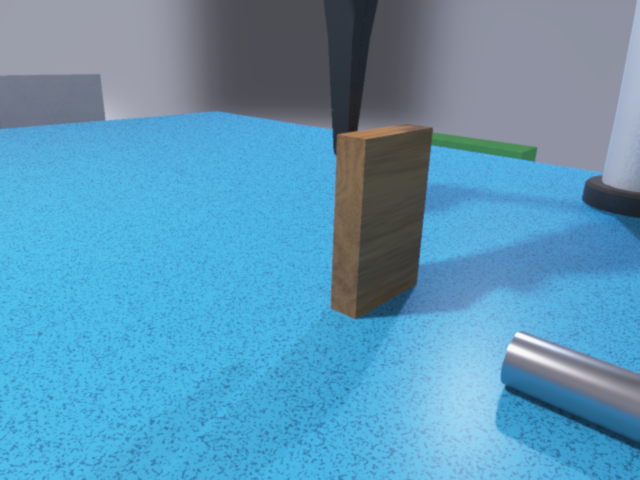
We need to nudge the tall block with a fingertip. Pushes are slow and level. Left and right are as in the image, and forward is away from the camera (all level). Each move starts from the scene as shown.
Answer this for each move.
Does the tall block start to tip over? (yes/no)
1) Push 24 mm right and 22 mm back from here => yes
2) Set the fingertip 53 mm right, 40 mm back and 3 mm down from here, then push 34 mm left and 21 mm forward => yes
